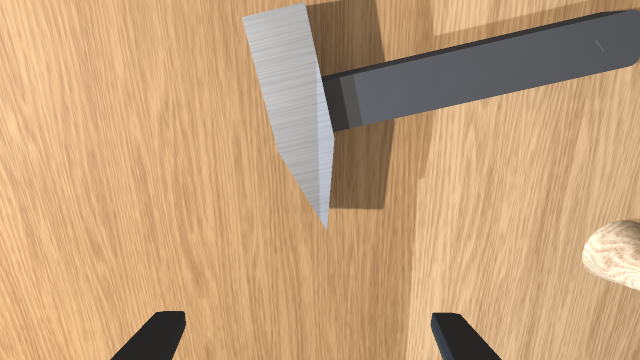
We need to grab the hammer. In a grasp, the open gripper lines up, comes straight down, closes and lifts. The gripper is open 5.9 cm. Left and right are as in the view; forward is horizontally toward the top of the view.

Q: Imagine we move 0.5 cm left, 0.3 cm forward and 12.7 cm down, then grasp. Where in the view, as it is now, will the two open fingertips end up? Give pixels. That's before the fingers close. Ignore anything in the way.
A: (246, 152) and (357, 153)

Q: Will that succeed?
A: No

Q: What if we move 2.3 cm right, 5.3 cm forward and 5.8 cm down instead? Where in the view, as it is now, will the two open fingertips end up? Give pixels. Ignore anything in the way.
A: (290, 67) and (468, 71)

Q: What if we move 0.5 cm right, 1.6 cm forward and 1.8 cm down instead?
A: (215, 224) and (435, 226)
